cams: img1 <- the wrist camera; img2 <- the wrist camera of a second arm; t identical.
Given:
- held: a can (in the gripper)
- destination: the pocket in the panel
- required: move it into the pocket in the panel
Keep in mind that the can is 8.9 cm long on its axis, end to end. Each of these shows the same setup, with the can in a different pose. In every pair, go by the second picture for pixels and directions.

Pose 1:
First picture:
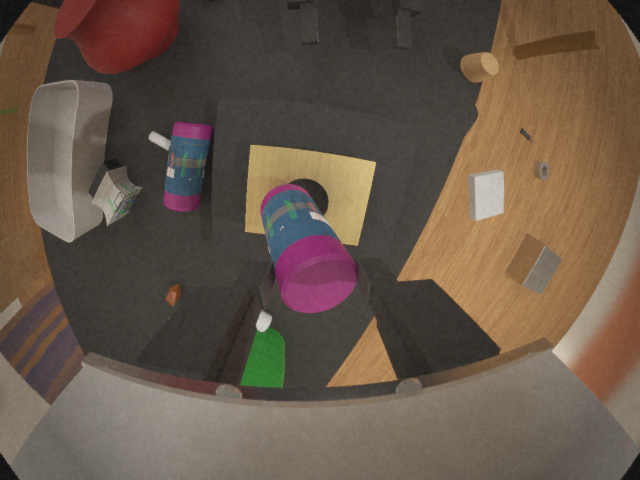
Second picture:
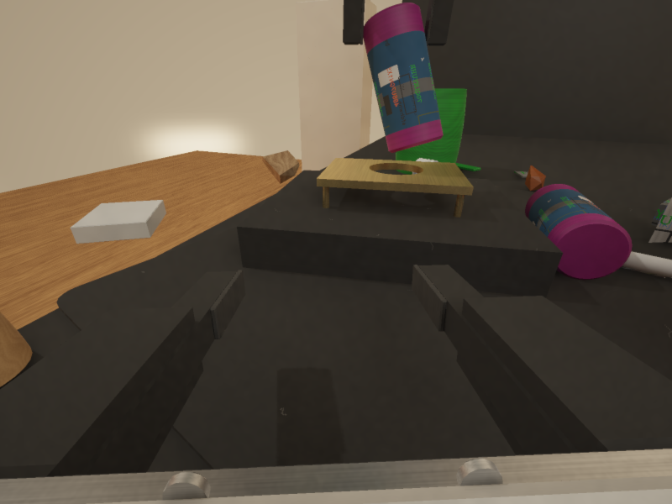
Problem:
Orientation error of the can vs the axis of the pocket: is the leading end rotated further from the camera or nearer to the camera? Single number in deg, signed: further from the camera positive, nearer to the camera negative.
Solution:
-8.9
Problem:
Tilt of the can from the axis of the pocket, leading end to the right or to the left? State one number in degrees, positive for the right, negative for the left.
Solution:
18.4

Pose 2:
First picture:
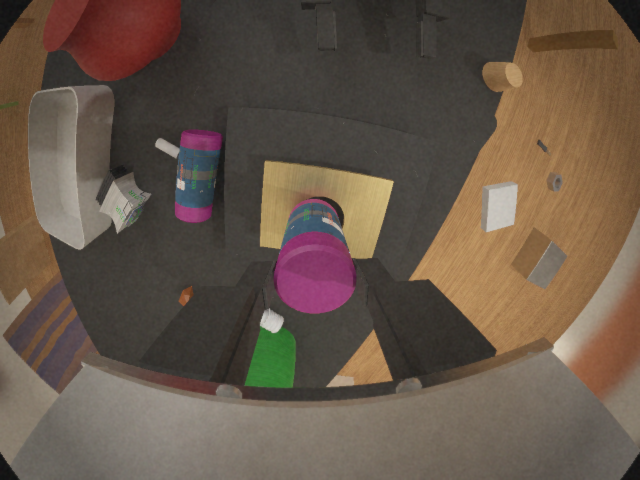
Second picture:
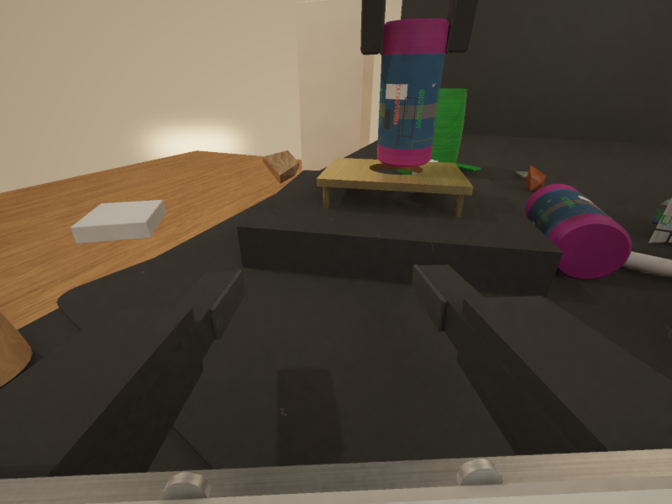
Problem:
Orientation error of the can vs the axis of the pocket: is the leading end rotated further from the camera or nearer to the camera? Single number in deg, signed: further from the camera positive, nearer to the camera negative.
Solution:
4.7
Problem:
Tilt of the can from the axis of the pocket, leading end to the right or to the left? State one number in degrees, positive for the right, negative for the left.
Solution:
0.9

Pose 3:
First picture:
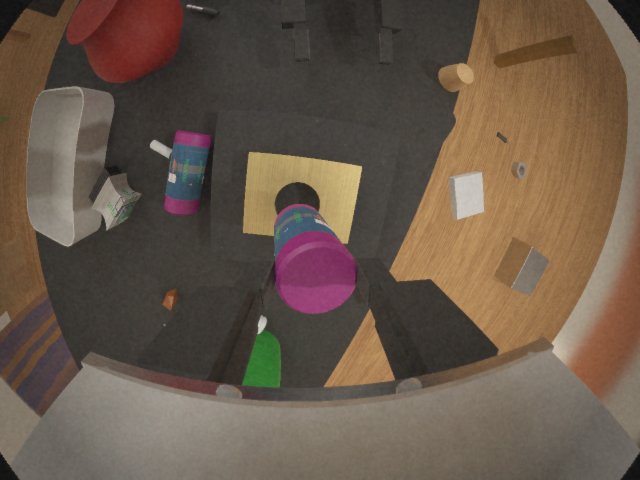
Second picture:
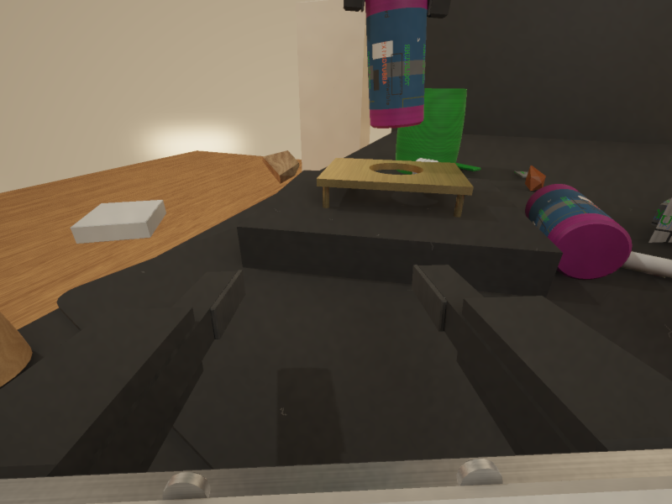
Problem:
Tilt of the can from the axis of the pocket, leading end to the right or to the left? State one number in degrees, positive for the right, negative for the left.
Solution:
5.8
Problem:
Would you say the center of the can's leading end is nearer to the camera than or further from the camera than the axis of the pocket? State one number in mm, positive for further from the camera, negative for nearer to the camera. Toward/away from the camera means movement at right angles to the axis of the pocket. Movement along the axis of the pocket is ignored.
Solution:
12.6

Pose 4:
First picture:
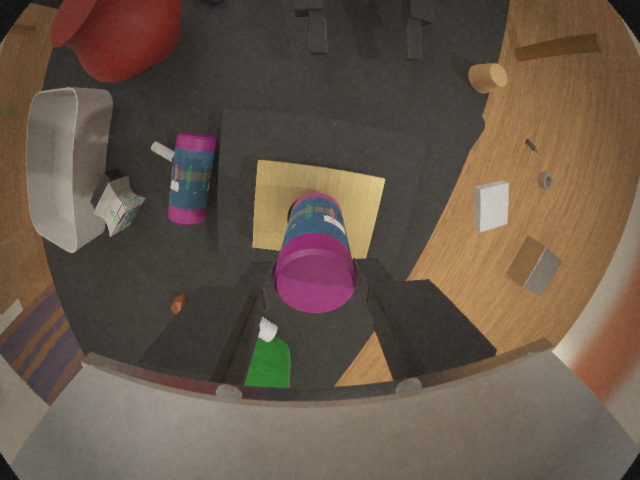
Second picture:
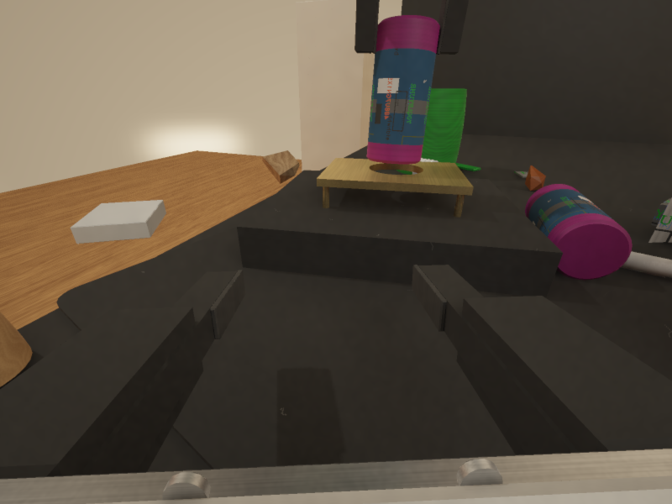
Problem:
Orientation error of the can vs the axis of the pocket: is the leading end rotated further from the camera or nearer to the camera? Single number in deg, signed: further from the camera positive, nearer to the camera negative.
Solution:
-4.9
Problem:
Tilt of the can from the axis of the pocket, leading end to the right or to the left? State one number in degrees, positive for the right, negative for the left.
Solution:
-1.2
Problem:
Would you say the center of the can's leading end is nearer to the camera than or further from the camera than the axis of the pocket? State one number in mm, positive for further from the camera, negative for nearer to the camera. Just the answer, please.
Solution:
-5.8
